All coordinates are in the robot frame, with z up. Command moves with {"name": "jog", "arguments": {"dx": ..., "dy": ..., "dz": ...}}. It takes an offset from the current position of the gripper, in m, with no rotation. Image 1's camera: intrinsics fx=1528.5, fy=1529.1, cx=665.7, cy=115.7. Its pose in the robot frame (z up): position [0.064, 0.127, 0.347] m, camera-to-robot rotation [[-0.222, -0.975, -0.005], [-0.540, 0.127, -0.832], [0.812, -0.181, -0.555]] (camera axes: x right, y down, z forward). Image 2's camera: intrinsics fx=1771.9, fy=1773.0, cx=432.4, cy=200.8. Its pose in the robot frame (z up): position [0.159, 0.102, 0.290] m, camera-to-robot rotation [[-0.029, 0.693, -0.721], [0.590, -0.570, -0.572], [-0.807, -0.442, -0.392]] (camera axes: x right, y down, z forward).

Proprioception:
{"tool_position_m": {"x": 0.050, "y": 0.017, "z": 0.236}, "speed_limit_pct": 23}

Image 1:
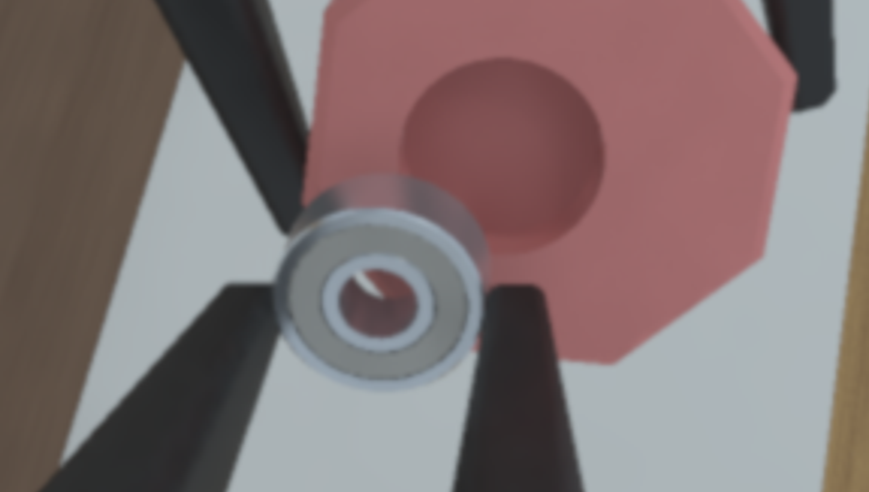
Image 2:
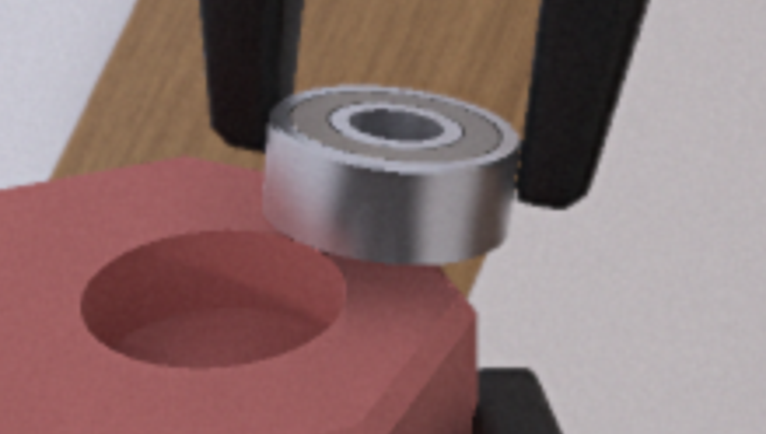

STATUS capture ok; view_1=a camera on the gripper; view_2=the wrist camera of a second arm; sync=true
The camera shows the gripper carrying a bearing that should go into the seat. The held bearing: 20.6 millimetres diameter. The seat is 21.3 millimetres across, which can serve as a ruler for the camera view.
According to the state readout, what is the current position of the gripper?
{"x": 0.050, "y": 0.017, "z": 0.236}

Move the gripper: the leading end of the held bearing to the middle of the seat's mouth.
{"name": "jog", "arguments": {"dx": 0.008, "dy": -0.009, "dz": 0.010}}
